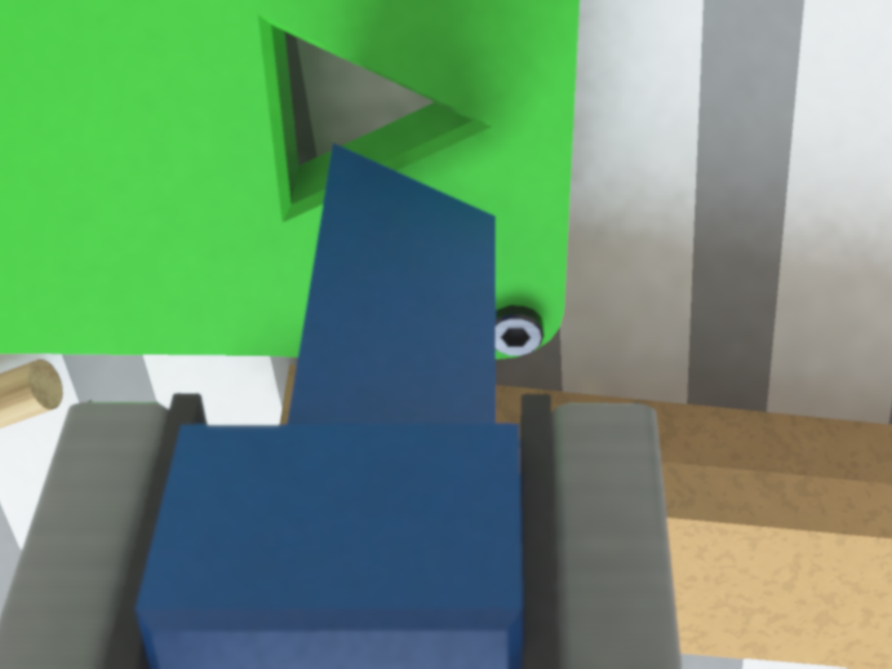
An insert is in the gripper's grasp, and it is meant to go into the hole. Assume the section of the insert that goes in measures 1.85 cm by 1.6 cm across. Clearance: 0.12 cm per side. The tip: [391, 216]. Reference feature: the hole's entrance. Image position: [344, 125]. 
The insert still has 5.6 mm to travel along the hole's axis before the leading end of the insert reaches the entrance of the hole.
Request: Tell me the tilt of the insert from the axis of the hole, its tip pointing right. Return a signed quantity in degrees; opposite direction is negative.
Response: 0

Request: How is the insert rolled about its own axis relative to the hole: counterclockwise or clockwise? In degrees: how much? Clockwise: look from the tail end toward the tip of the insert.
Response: counterclockwise, 1°

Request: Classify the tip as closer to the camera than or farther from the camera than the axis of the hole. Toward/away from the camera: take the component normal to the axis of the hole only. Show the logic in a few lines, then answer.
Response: Tip at [391, 216], hole at [344, 125]
Gap along the axis ≈ 5.6 mm
Pushed straight in, it lands at [395, 183]
Its miss has a component of 50.8 px farther from the camera
Scale that way ≈ 7.64 px/mm
Offset = 50.8 / 7.64 = 6.6 mm
So: farther

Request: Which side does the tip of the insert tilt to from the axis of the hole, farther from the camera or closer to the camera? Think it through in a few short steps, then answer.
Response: Tip at [391, 216]
50 mm back along its center line: [351, 626]
If it were straight, that would be at [347, 640]
The difference has a component of 13.8 px closer to the camera
At about 7.82 px/mm, that's 13.8 / 7.82 = 1.8 mm
Its tail end leans asin(1.8 / 50) = 2° that way, so its tip points farther from the camera
So: farther
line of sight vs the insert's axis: 38°
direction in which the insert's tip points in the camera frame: [0.01, -0.60, 0.80]
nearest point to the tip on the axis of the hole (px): [339, 157]
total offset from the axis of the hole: 9.0 mm
